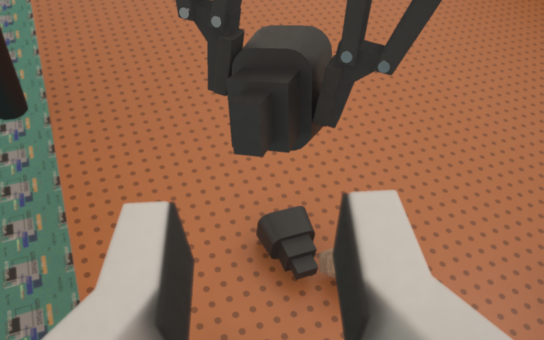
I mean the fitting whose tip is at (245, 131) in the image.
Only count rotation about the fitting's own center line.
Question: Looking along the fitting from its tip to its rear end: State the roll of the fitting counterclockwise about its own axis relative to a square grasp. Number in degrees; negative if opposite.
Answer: +13
